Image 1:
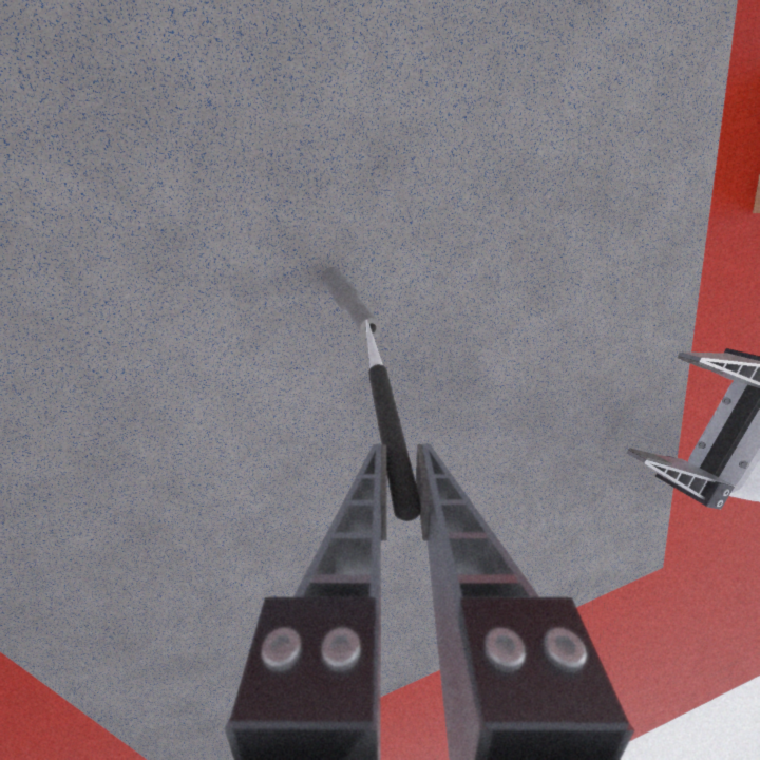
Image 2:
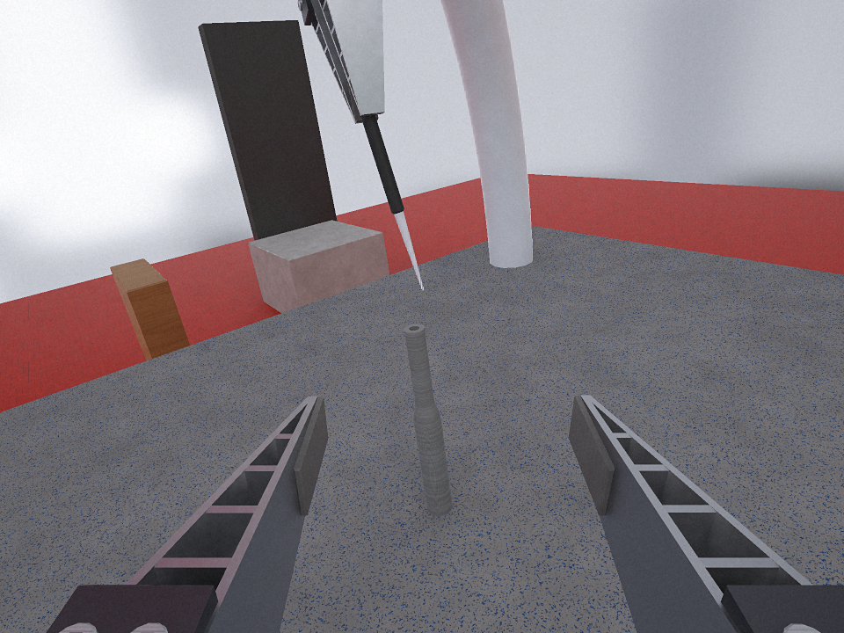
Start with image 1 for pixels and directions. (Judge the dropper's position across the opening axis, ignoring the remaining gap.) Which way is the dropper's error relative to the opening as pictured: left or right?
Left

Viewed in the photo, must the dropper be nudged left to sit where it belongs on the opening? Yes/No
No

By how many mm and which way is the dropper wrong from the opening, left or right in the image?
6.9 mm left

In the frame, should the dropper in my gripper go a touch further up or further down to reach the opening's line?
down

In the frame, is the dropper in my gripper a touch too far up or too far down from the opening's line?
up

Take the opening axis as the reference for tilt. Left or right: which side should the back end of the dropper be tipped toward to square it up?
Right

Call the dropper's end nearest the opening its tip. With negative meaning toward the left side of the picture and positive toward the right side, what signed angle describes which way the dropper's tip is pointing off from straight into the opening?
+8°

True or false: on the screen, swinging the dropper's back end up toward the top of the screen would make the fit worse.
False

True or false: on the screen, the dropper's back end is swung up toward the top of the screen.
False

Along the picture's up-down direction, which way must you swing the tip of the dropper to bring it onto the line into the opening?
Downward
